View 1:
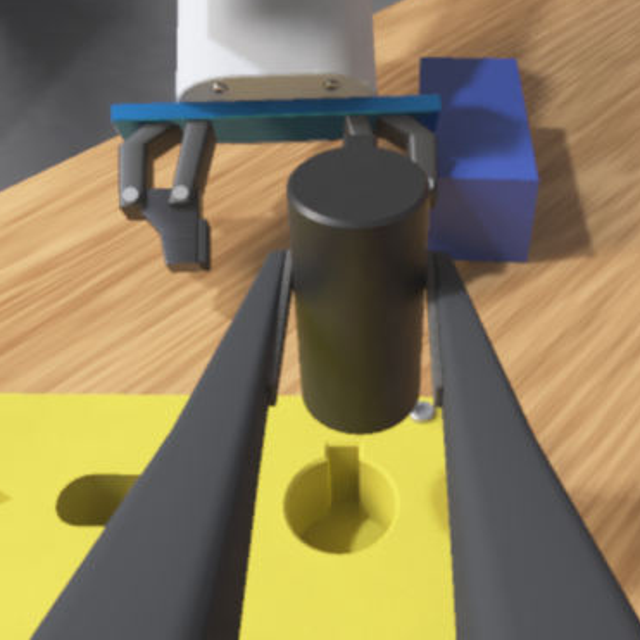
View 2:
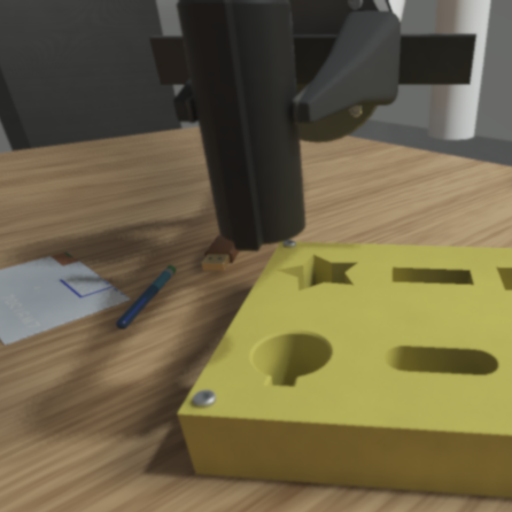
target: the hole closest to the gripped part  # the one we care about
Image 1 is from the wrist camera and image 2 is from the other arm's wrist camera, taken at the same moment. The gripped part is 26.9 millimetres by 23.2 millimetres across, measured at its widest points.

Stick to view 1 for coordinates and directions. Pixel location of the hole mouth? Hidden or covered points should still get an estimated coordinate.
(341, 501)
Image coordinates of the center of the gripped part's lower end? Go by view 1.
(360, 390)
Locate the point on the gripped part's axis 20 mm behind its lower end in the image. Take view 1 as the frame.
(359, 314)
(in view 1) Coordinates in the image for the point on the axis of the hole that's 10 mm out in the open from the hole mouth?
(340, 475)
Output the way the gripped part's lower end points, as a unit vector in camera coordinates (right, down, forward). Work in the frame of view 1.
[0.00, 0.80, 0.60]
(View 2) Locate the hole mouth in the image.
(291, 352)
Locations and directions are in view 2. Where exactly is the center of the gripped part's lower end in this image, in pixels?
(263, 229)
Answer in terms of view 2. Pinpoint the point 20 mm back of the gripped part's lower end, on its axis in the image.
(253, 150)
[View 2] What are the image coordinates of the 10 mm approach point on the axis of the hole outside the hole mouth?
(288, 325)
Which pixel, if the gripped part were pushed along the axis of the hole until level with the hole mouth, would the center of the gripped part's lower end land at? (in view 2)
(278, 348)
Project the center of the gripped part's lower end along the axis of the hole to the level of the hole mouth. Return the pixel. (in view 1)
(362, 508)
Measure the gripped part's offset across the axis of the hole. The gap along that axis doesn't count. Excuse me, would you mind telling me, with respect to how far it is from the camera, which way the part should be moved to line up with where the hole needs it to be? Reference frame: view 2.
Nearer the camera
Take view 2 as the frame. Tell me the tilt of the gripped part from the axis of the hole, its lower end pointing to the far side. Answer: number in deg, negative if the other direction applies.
1
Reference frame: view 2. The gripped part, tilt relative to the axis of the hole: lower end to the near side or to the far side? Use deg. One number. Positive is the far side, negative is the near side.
1
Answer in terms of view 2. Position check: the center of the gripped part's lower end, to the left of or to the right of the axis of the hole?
Left
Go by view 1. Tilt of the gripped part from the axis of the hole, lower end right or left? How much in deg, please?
0°
